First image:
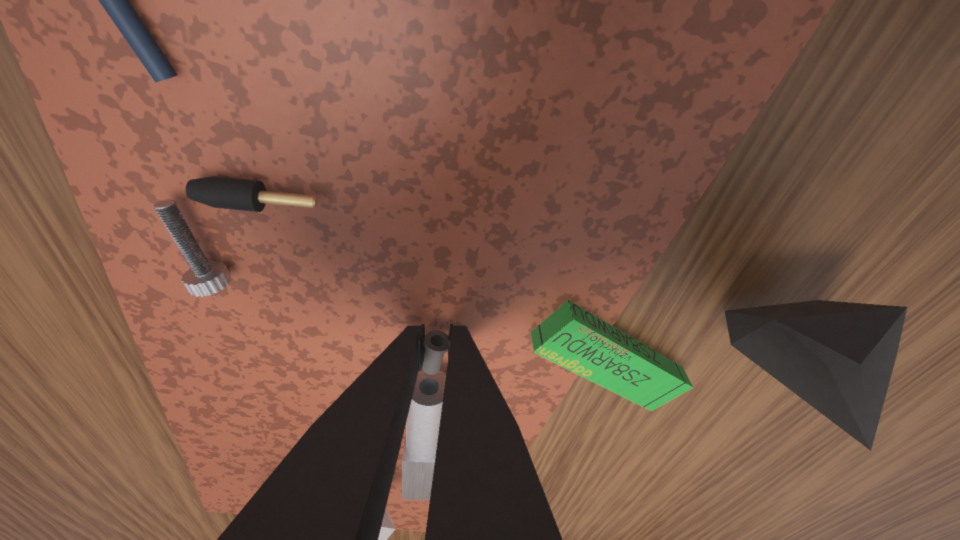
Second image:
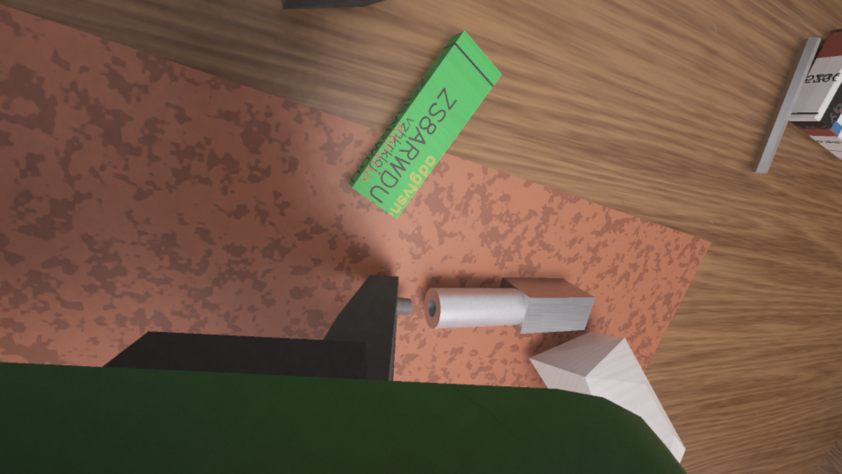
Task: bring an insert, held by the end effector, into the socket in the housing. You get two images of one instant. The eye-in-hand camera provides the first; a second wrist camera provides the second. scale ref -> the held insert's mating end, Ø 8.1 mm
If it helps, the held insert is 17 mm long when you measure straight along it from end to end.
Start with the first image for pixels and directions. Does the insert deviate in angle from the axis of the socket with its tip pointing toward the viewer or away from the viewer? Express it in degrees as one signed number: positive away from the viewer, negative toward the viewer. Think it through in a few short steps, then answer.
Tip at (430, 366)
10 mm back along its center line: (434, 351)
If it were straight, that would be at (431, 351)
The difference has a component of 0.1 px toward the viewer
At about 1.9 px/mm, that's 0.1 / 1.9 = 0.1 mm
Its back end leans asin(0.1 / 10) = 1° that way, so its tip points away from the viewer
Answer: 1
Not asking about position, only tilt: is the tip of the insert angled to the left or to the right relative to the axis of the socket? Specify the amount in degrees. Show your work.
Tip at (430, 366)
10 mm back along its center line: (434, 351)
If it were straight, that would be at (431, 351)
The difference has a component of 2.9 px to the right
At about 2.43 px/mm, that's 2.9 / 2.43 = 1.2 mm
Its back end leans asin(1.2 / 10) = 7° that way, so its tip points to the left
Answer: 7 degrees left
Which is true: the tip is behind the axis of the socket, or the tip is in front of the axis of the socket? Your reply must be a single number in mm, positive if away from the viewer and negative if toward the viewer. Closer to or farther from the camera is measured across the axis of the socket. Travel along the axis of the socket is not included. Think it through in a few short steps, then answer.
The first image: tip at (430, 366), socket at (429, 386)
The second image: tip at (408, 306), socket at (431, 308)
Let g be the gap along the axis, d the offset away from the first image's camera, and s the offset to the right in the first image
s ≈ 0.0 mm
In the first image it looks 8.1 mm out along the axis: 0.57 g + 0.82 d = 8.1
In the second image it looks 11.2 mm out along the axis: 0.91 g + 0.37 d - 0.2 s = 11.2
Solving: g = 11.6 mm, d = 1.8 mm
Answer: 1.8
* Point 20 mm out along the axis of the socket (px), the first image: (431, 357)
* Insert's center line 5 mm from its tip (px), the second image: (399, 305)
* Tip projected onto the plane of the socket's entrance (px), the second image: (430, 306)
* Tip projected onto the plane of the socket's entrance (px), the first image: (429, 383)
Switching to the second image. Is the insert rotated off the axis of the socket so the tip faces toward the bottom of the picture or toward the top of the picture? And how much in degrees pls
6 degrees down
